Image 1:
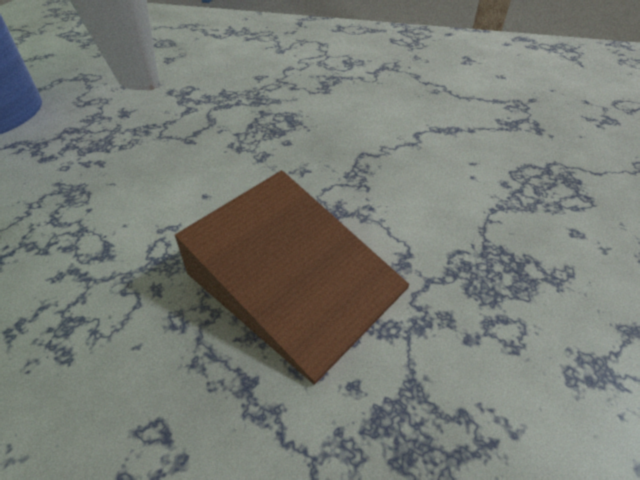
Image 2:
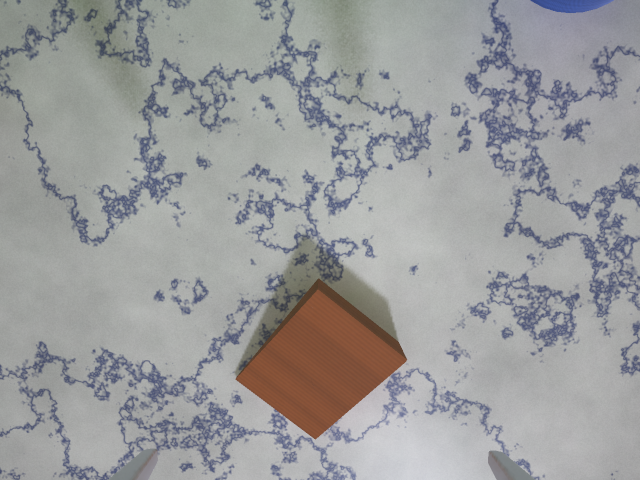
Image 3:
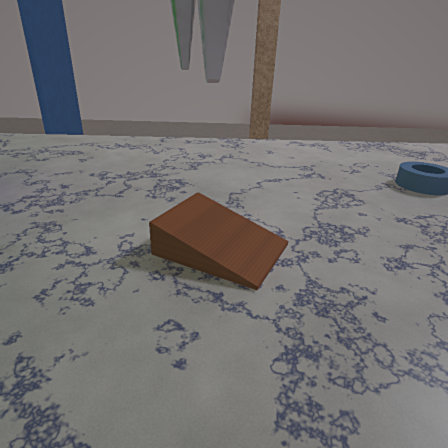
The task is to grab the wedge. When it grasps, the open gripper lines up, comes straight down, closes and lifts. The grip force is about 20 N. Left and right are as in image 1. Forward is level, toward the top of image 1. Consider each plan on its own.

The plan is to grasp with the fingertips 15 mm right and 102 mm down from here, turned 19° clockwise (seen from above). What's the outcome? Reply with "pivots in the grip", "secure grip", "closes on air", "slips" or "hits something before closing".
secure grip

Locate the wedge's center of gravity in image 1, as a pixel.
(279, 256)

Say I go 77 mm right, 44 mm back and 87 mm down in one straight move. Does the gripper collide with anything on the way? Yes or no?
No

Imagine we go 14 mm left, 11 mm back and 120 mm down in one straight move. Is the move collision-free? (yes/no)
no

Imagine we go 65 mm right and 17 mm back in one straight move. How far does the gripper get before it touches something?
All the way
